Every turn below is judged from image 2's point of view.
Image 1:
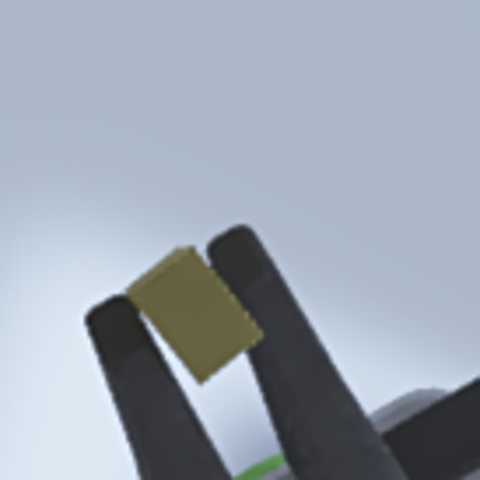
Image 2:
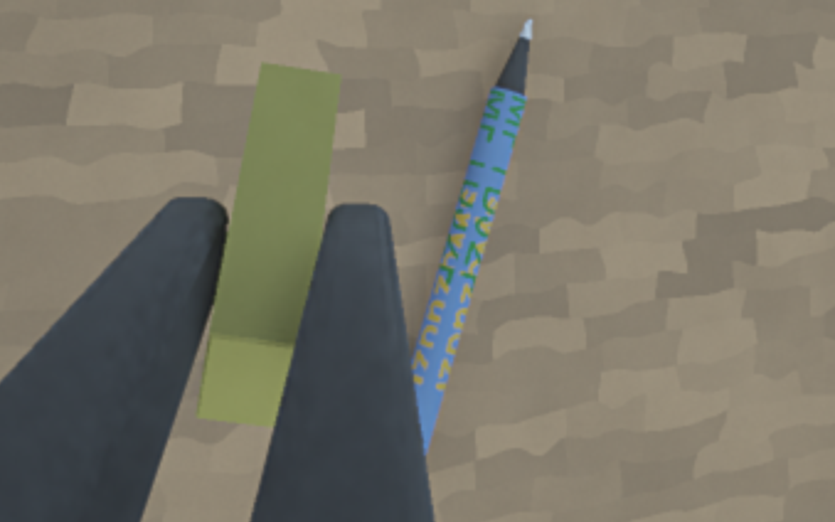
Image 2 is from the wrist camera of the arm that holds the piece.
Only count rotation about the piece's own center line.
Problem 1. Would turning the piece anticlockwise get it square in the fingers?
Yes

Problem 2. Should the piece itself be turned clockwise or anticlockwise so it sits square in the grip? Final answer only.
Anticlockwise
